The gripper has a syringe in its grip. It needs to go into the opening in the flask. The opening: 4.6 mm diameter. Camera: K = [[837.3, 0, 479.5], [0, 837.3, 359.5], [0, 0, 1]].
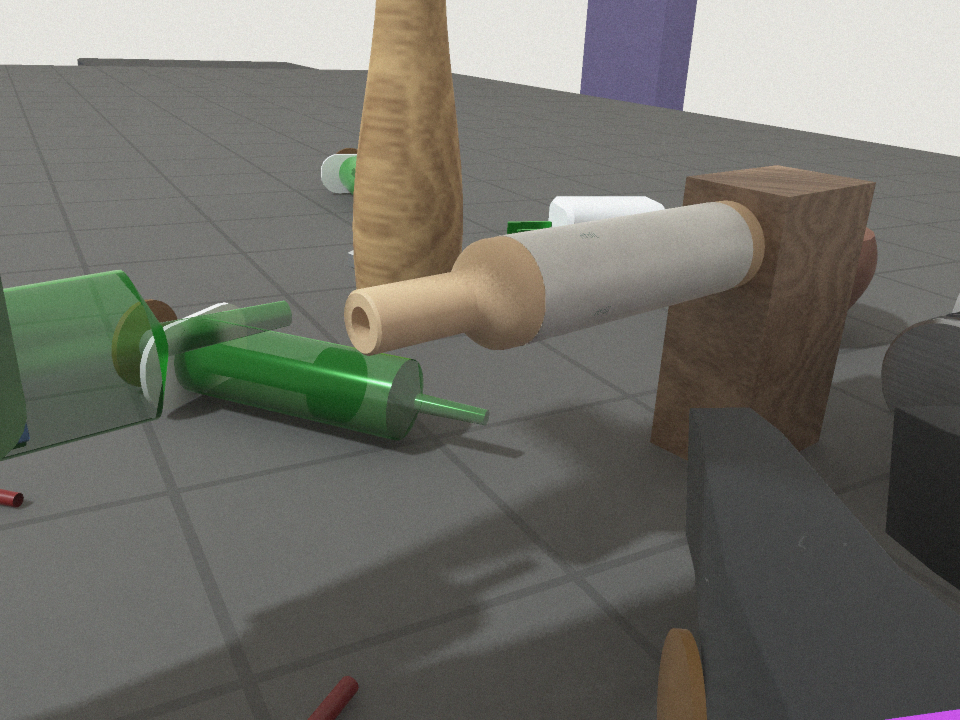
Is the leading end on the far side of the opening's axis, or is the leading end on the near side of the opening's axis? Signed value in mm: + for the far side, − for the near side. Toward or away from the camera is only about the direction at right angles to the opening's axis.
+1.1
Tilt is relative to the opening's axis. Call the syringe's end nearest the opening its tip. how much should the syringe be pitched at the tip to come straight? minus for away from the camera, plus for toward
-4°
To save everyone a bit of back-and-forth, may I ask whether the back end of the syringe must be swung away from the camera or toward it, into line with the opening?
Toward
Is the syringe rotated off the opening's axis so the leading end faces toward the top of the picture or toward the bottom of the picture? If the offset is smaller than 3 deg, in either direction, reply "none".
none
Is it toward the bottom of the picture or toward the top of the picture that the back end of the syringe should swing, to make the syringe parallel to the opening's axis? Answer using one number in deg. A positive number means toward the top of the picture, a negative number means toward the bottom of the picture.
+1
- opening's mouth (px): [360, 323]
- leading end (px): [286, 313]
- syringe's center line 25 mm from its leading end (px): [79, 358]
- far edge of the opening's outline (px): [352, 325]
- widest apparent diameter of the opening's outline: 34 px
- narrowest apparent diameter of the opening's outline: 17 px
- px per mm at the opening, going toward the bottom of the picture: 7.4
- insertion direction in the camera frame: [0.77, -0.21, 0.61]
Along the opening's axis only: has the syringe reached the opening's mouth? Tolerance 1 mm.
no
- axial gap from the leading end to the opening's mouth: 9.7 mm
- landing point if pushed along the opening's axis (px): [351, 300]
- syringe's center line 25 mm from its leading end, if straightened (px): [81, 353]
